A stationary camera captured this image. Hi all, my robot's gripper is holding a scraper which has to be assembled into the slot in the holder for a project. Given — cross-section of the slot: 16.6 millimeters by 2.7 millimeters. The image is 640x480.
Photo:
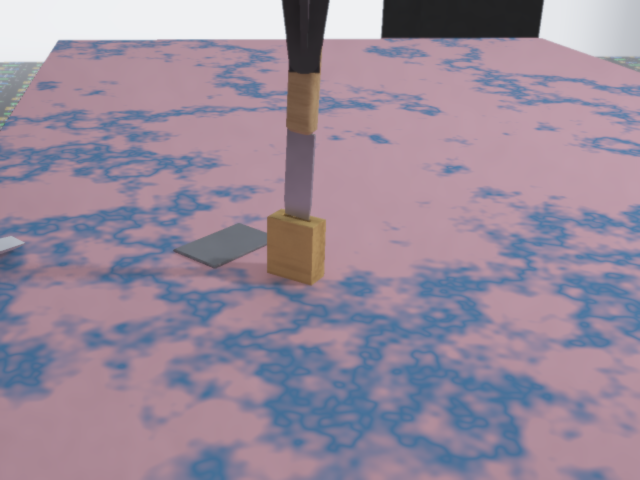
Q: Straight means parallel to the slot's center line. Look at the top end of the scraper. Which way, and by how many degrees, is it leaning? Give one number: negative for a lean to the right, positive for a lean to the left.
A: -2°
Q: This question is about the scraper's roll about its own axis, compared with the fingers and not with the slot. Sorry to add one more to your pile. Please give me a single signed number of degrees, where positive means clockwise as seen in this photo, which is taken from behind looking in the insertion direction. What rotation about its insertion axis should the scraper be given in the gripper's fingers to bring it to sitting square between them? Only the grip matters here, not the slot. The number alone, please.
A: -27
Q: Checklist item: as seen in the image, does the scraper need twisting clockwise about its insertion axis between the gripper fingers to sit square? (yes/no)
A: No
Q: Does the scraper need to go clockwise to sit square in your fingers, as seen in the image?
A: No
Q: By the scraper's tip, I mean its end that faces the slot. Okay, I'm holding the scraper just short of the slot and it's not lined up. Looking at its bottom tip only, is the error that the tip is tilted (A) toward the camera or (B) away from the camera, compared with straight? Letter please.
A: B
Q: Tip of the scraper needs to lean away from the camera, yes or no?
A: No
